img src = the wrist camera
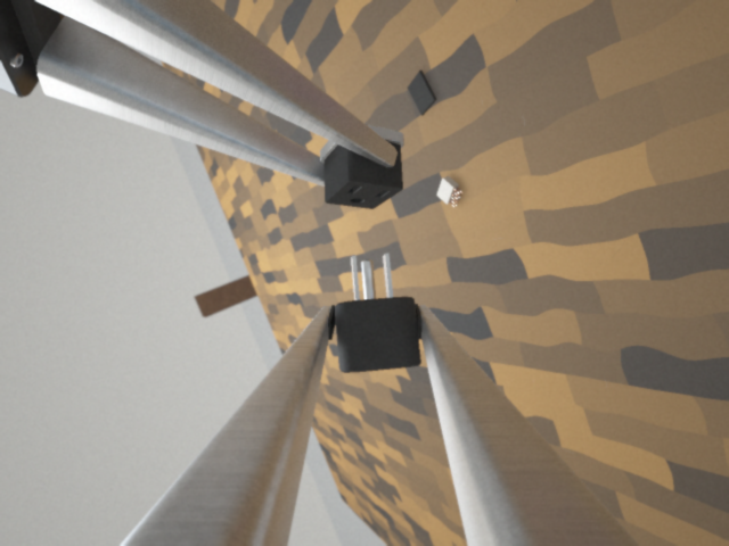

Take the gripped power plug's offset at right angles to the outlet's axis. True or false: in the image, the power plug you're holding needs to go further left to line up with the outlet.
True
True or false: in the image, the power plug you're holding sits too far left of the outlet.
False
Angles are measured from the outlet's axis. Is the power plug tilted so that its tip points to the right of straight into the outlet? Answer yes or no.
no
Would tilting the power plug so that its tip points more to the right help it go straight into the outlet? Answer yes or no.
yes
